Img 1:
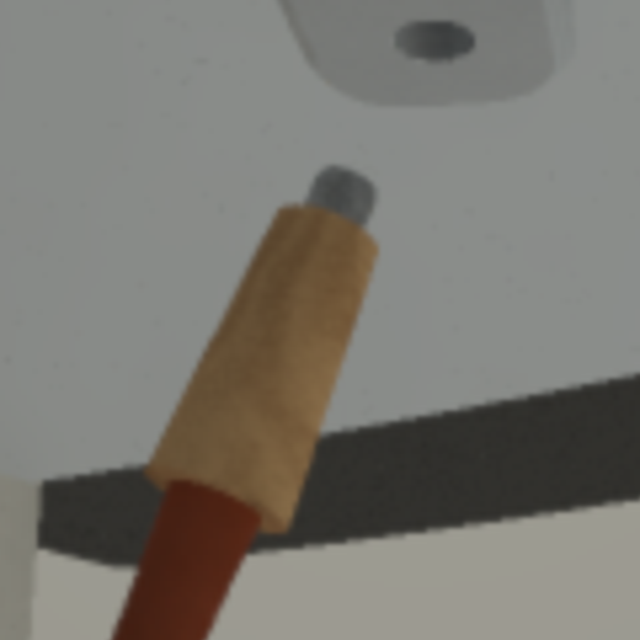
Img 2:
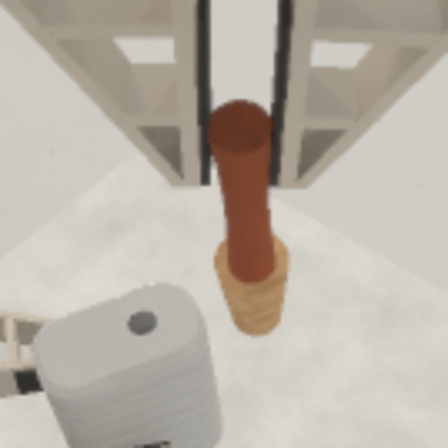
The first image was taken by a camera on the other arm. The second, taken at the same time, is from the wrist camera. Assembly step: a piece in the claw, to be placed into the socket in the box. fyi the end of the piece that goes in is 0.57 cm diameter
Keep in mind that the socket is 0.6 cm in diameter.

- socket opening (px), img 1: (433, 41)
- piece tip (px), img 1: (348, 182)
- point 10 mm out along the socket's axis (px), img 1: (432, 162)
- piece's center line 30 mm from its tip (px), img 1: (217, 495)
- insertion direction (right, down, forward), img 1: [0.02, -0.89, 0.45]
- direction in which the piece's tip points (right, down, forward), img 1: [0.33, -0.82, 0.46]
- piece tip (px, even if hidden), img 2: (257, 322)
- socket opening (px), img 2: (142, 322)
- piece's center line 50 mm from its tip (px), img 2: (247, 209)
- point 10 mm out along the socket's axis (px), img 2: (134, 290)
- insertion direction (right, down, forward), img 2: [0.07, 0.55, 0.83]
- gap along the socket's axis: 1 mm
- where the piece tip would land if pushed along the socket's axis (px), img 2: (257, 326)
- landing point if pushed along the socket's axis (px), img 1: (349, 167)
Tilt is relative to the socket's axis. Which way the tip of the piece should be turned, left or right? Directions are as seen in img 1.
It should be turned to the left.
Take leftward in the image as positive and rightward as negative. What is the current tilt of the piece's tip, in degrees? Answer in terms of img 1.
-18°
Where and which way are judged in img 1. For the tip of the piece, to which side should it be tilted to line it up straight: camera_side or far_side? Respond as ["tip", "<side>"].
["tip", "camera_side"]
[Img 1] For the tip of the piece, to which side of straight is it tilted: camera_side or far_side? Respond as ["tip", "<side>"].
["tip", "far_side"]
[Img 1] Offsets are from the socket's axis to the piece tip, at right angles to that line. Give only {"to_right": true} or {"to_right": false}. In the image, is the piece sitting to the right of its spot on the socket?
{"to_right": false}
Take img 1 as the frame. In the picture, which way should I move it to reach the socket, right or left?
right
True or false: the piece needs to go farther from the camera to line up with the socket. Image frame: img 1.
False
